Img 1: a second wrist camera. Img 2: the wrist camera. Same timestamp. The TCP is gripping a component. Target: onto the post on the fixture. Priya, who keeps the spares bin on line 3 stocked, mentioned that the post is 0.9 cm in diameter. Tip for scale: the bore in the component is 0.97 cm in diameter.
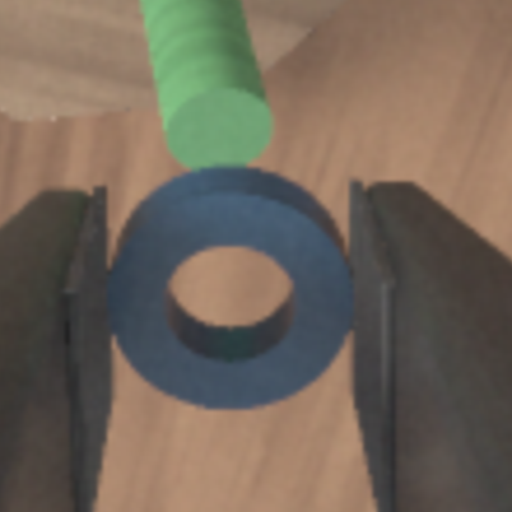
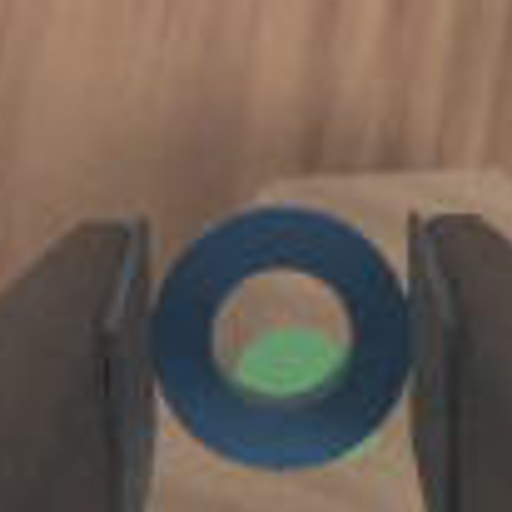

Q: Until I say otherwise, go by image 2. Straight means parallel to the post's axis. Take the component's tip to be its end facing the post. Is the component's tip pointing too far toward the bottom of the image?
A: No
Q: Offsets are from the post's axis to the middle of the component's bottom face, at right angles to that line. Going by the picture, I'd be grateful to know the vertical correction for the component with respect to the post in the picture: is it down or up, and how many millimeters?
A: Down, 2.7 mm
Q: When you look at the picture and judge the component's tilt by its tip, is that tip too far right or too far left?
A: The tip is too far left.
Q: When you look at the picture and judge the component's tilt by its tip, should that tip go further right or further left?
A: The tip should go further right.
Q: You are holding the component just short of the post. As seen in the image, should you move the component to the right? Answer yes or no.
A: No
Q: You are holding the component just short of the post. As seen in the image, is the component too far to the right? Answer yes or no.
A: Yes
